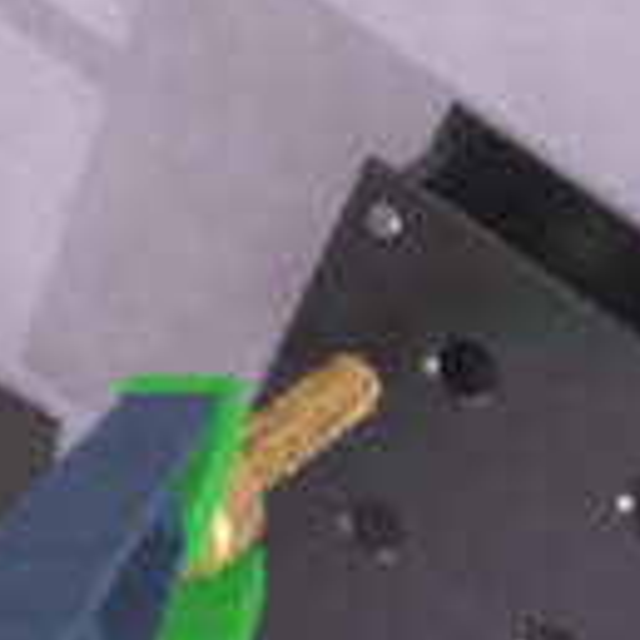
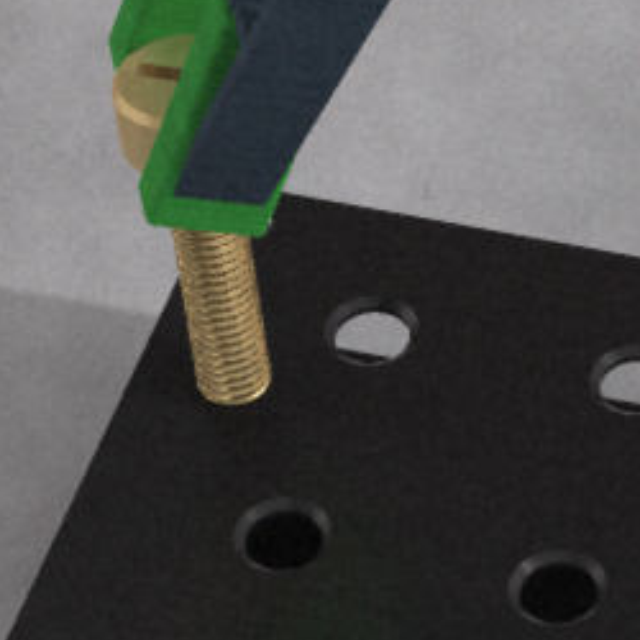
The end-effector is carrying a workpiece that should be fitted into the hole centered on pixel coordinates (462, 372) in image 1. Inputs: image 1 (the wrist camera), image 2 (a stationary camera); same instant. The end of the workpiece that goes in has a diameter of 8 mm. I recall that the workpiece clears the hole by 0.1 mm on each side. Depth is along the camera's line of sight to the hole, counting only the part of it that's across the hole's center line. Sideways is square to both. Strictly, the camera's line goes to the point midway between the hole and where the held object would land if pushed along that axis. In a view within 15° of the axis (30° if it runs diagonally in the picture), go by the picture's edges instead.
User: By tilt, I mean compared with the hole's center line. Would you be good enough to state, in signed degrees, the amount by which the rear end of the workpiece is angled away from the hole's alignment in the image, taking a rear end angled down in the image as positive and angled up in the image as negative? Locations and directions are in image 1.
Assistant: -3.2°

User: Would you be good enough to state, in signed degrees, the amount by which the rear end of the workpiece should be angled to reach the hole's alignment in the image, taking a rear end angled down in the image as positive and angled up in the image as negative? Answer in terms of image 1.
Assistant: +3.2°

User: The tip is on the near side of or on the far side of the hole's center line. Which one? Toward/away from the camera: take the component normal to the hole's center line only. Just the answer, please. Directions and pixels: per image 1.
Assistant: far side

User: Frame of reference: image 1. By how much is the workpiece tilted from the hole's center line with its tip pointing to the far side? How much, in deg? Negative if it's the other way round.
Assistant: +3.0

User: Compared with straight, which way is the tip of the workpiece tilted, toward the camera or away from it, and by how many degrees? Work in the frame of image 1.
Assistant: Away from the camera, 3.0°
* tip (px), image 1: (352, 383)
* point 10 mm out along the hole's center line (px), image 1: (429, 406)
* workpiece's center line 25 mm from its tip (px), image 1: (252, 456)
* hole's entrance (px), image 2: (371, 330)
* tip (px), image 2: (234, 381)
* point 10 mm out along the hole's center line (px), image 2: (364, 267)
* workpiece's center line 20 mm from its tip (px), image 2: (212, 244)
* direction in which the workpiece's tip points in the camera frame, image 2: [0.01, 0.72, 0.69]
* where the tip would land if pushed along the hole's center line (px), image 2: (235, 384)
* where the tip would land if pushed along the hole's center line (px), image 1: (353, 381)

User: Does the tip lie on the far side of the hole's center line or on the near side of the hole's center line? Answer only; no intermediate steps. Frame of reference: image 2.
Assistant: near side

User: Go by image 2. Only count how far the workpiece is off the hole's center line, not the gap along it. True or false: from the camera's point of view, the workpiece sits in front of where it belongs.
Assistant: True
